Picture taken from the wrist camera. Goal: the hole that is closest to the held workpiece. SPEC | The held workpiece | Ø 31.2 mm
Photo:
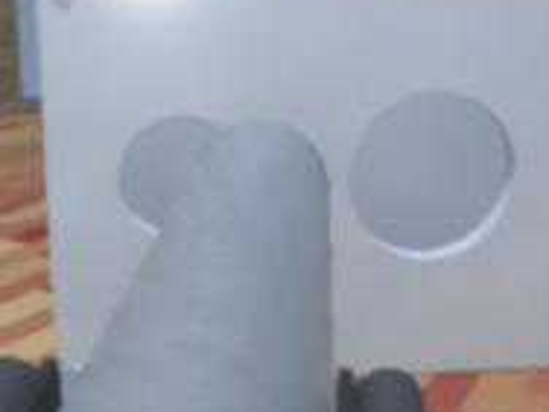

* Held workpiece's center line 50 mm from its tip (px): (243, 261)
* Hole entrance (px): (184, 179)
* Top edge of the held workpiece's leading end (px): (259, 119)
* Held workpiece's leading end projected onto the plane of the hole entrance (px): (252, 168)
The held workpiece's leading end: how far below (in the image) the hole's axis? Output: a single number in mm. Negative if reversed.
-2.0
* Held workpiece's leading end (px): (261, 186)
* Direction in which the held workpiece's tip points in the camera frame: [0.00, -0.31, 0.95]
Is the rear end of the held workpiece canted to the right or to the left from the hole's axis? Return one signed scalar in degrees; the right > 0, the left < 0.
-10
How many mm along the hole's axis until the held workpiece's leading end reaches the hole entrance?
Unclear when looking along the axis: probably 1 to 25 mm. A side view would settle it.
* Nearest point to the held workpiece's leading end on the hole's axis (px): (187, 198)
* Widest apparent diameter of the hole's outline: 131 px
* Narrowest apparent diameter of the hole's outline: 125 px
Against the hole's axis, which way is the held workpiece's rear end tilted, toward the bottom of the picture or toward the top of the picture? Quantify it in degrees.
Down, 1°
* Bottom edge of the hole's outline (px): (187, 240)
